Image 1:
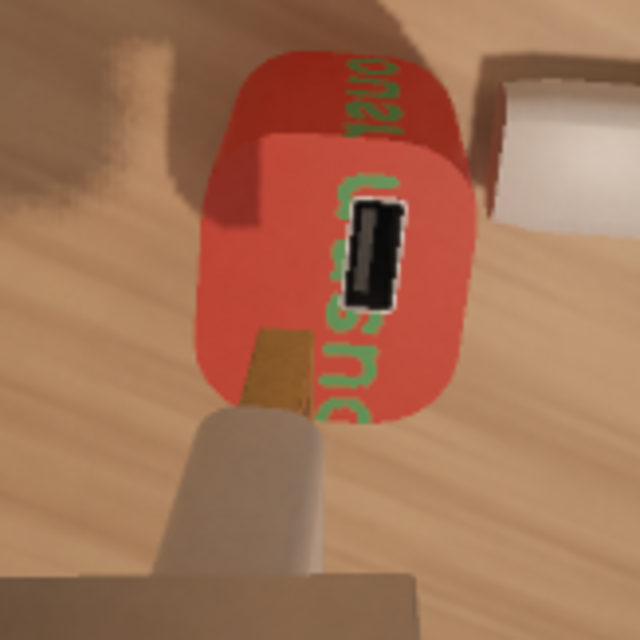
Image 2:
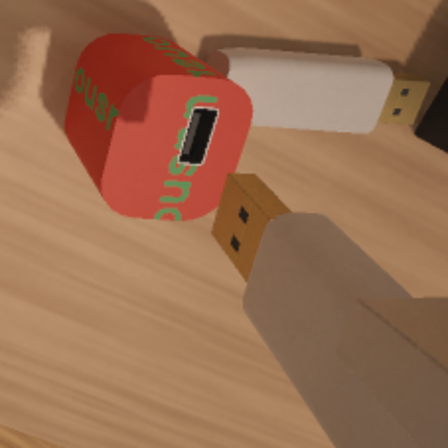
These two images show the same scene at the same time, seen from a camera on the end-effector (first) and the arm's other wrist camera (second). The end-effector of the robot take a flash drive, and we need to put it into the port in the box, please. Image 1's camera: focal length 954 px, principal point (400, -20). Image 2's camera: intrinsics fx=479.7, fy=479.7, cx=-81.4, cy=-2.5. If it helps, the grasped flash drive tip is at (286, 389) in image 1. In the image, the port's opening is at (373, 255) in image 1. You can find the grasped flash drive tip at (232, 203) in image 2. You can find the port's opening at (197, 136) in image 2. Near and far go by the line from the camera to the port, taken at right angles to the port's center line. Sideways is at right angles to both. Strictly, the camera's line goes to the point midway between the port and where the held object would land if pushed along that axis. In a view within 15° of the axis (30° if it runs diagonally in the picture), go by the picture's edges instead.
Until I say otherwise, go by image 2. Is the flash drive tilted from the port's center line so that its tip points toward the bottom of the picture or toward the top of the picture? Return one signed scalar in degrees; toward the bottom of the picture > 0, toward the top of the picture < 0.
-4

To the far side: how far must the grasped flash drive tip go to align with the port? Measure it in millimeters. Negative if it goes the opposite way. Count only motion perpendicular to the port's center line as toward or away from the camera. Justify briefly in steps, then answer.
Image 2: tip at (232, 203), port at (197, 136)
Image 1: tip at (286, 389), port at (373, 255)
Let g be the gap along the axis, d the offset away from image 2's camera, and s the offset downward in image 2
s ≈ 4.3 mm
In image 2 it looks 10.1 mm out along the axis: 0.69 g + 0.72 d - 0.02 s = 10.1
In image 1 it looks -7.2 mm across the axis (right is positive): 0.72 d - 0.69 s = -7.2
Solving: g = 20.9 mm, d = -5.9 mm
Final answer: 5.9

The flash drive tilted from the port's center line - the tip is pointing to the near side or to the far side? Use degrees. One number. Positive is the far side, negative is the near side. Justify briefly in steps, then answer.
Tip at (232, 203)
20 mm back along its center line: (329, 319)
If it were straight, that would be at (341, 316)
The difference has a component of 4.0 px to the near side
At about 6.15 px/mm, that's 4.0 / 6.15 = 0.7 mm
Its back end leans asin(0.7 / 20) = 2° that way, so its tip points to the far side
Final answer: 2

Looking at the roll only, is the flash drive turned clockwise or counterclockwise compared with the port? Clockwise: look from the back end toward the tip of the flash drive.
counterclockwise

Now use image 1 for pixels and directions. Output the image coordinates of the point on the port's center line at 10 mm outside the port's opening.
(374, 314)

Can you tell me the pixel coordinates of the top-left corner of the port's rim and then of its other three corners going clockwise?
(354, 198), (404, 202), (391, 310), (342, 307)

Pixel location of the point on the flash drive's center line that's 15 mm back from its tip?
(253, 549)

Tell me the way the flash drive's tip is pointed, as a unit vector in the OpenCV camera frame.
[0.03, -0.30, 0.95]

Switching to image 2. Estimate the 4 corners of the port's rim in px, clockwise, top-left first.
(193, 107), (218, 109), (201, 164), (177, 162)

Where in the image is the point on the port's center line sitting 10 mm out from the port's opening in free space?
(230, 166)

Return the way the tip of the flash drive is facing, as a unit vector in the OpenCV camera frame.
[0.03, -0.30, 0.95]

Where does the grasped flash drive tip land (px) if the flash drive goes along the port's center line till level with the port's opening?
(163, 133)

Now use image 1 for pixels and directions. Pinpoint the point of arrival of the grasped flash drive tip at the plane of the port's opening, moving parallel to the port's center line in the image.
(303, 249)
